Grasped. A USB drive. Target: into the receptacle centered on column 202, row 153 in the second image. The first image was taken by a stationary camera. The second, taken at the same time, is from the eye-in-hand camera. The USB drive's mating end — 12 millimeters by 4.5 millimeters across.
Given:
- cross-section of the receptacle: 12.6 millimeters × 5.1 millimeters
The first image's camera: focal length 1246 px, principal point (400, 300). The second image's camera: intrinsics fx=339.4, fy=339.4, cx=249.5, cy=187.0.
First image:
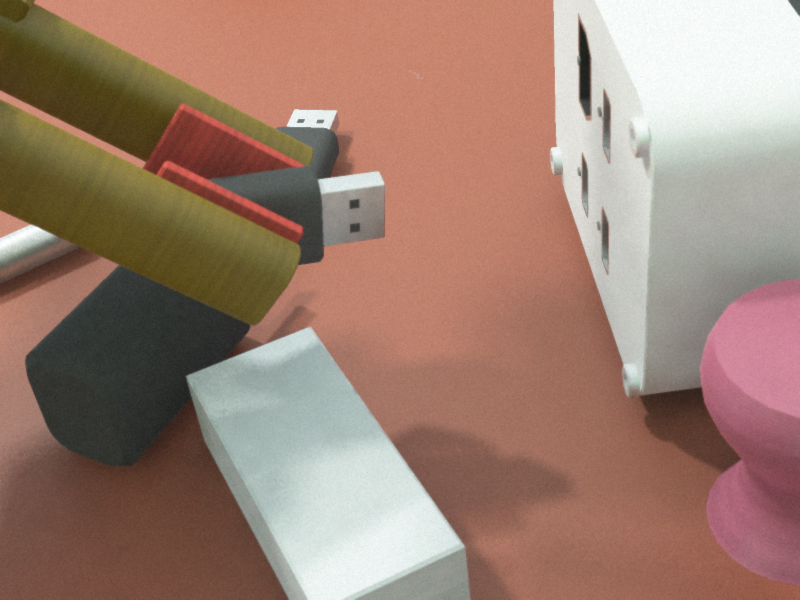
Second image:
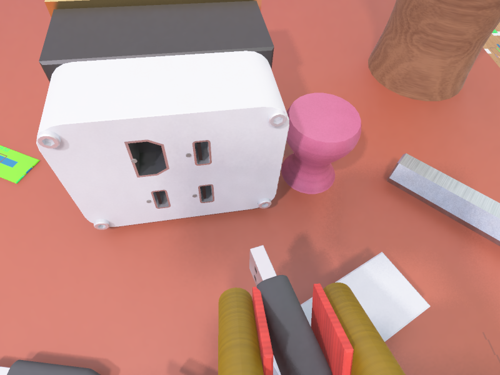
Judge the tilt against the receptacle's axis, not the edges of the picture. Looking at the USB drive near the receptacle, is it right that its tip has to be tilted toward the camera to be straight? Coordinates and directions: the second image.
Yes
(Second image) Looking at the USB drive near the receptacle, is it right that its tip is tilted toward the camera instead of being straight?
No
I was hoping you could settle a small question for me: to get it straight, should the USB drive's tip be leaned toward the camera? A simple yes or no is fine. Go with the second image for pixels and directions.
Yes
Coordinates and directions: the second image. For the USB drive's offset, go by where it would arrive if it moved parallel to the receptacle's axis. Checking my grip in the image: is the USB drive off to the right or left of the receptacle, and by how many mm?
Right, 12.3 mm
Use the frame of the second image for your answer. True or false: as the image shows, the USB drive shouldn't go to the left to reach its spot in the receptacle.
False
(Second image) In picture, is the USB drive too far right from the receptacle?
Yes
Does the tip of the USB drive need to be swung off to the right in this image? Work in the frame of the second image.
Yes.
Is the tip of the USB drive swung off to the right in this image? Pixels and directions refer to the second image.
No.
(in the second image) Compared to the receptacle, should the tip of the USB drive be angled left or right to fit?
Right.
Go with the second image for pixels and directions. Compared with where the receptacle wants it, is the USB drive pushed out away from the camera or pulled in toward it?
Pushed out
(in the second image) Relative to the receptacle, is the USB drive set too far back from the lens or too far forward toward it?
Too far back from the lens, 3.1 mm.
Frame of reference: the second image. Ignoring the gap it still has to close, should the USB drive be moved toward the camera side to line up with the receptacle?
Yes
